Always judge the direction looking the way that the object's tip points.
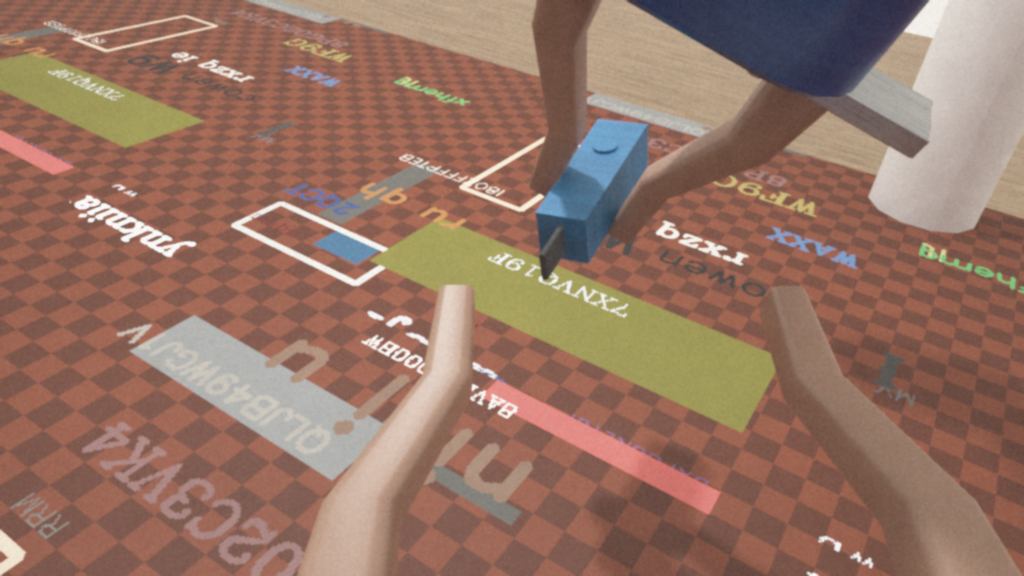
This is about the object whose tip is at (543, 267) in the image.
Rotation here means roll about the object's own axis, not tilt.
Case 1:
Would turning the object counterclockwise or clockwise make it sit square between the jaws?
counterclockwise
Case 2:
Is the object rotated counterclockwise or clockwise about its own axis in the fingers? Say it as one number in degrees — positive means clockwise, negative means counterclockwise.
28.2
